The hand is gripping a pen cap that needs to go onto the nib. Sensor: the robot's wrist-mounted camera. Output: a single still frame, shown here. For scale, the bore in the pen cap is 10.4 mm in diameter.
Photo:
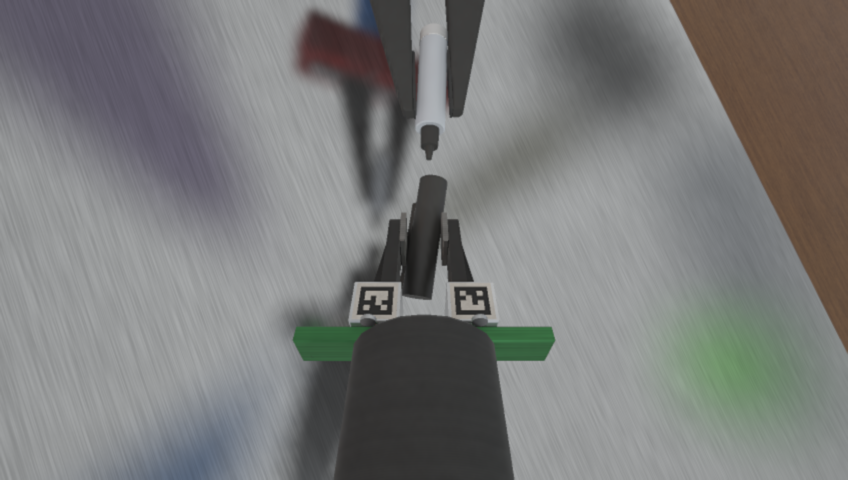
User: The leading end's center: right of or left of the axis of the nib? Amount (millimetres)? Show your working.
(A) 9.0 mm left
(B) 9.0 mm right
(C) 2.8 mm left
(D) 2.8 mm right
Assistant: Leading end at [433, 180], nib at [428, 159]
Gap along the axis ≈ 12.5 mm
Pushed straight on, it lands at [434, 157]
Its miss has a component of 5.7 px right
Scale that way ≈ 2.03 px/mm
Offset = 5.7 / 2.03 = 2.8 mm
So: D
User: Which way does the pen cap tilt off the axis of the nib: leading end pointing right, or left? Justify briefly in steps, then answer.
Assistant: Leading end at [433, 180]
50 mm back along its center line: [418, 283]
If it were straight, that would be at [429, 284]
The difference has a component of 11.4 px left
At about 2.26 px/mm, that's 11.4 / 2.26 = 5.0 mm
Its back end leans asin(5.0 / 50) = 6° that way, so its leading end points right
So: right
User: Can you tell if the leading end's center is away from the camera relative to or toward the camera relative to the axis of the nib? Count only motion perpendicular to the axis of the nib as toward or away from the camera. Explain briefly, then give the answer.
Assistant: Leading end at [433, 180], nib at [428, 159]
Gap along the axis ≈ 12.5 mm
Pushed straight on, it lands at [434, 157]
Its miss has a component of 2.1 px toward the camera
Scale that way ≈ 0.99 px/mm
Offset = 2.1 / 0.99 = 2.1 mm
So: toward
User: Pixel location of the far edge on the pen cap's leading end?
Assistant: [433, 186]
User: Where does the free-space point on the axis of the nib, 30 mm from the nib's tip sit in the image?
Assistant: [426, 216]
